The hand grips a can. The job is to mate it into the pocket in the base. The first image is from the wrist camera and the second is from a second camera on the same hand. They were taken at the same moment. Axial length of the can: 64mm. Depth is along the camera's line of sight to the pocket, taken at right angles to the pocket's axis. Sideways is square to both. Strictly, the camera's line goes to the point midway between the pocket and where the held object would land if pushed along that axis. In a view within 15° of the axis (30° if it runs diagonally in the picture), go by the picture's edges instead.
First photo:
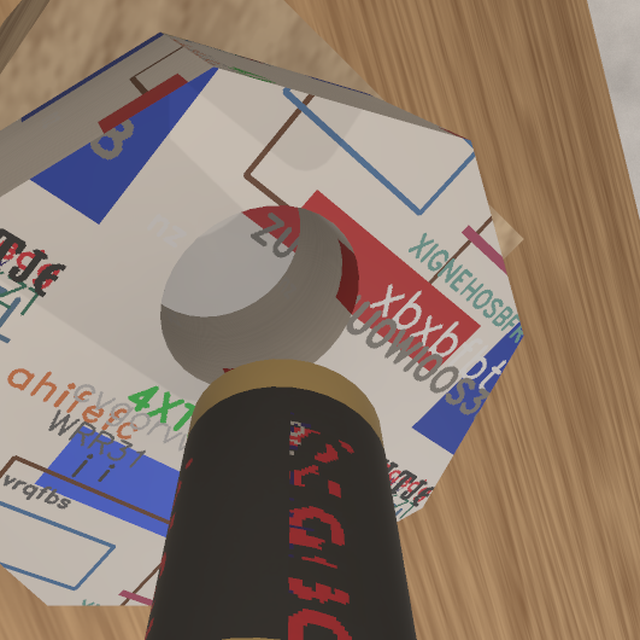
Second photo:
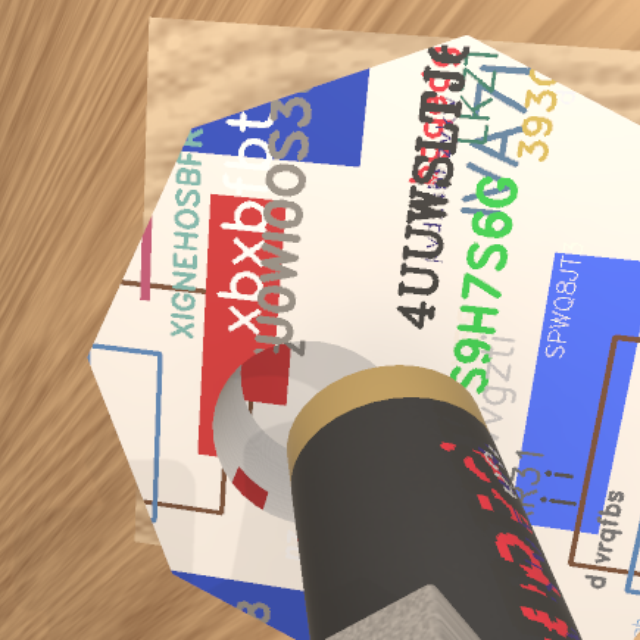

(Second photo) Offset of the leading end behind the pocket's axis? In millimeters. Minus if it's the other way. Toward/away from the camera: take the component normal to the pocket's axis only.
-10
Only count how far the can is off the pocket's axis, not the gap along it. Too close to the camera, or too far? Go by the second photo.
Too close.
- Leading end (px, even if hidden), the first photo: (283, 429)
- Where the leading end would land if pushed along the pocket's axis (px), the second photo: (384, 396)
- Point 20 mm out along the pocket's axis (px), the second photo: (297, 487)
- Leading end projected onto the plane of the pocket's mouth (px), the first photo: (253, 376)
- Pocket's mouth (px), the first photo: (262, 303)
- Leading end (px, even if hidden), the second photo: (382, 434)
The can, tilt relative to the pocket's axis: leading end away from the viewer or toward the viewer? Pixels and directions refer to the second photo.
Toward
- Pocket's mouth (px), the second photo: (310, 435)
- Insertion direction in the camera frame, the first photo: [-0.22, -0.47, 0.86]
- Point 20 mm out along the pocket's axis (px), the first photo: (305, 364)
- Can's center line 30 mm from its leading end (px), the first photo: (280, 573)
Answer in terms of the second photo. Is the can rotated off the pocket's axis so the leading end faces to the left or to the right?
Left
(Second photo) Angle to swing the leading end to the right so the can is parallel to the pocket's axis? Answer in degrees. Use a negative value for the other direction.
15
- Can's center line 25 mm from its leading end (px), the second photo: (417, 558)
